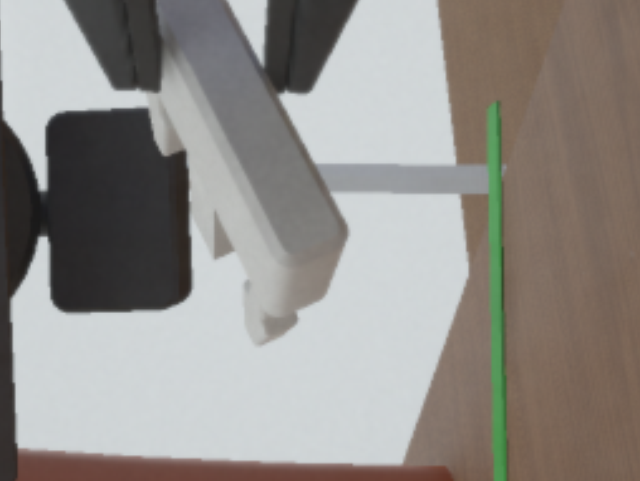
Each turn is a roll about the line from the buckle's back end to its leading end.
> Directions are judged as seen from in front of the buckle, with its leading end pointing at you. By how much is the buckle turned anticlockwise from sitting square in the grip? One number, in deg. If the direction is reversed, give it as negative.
-26
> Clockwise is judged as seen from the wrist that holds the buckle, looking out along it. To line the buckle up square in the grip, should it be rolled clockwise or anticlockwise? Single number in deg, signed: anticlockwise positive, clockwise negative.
-26
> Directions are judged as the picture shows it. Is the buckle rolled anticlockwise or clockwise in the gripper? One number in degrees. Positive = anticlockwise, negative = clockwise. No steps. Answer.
+26
